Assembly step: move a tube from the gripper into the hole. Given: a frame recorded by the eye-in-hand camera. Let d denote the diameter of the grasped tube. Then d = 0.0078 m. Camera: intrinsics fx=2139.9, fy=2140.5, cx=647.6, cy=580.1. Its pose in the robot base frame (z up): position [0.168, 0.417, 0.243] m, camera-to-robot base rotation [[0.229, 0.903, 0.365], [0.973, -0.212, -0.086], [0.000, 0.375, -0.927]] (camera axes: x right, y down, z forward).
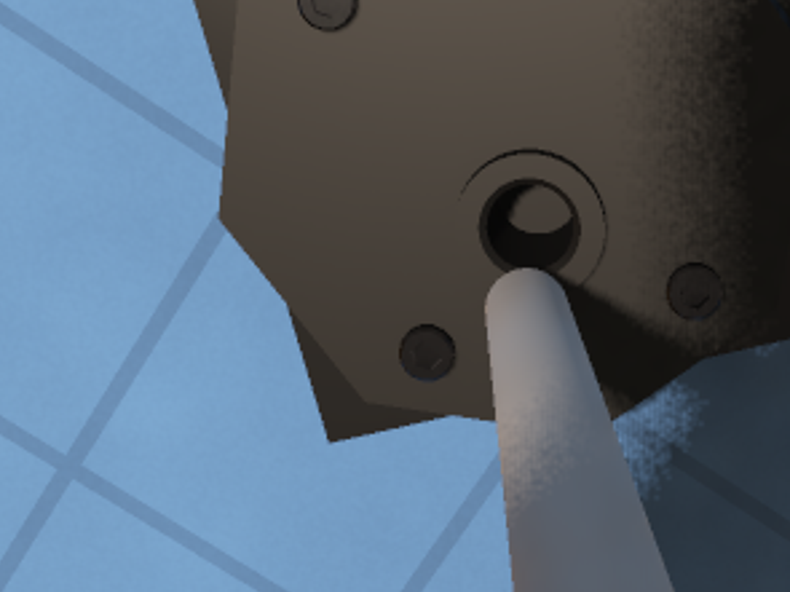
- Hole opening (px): (529, 229)
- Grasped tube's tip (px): (526, 309)
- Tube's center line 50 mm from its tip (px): (550, 410)
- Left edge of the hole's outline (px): (486, 229)
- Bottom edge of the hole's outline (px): (530, 271)
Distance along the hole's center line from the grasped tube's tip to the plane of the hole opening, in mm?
Unclear from nearly end-on: about 0 to 11 mm. A look from the side would settle it.
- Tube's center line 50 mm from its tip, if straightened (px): (490, 487)
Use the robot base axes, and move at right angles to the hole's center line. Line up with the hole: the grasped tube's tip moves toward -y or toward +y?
+y
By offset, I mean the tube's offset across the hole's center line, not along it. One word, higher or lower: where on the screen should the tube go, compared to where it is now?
higher
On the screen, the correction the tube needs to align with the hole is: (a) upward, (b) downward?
(a) upward
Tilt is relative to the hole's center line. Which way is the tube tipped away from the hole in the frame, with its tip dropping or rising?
dropping
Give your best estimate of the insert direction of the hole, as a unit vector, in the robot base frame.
[0.00, 0.00, -1.00]
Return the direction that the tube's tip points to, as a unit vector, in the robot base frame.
[0.09, -0.11, -0.99]
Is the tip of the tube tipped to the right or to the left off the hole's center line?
Left
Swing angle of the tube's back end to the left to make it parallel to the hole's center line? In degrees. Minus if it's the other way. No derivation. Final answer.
5
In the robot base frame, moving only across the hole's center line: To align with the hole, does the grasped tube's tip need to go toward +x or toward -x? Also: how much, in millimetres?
-x, 6 mm
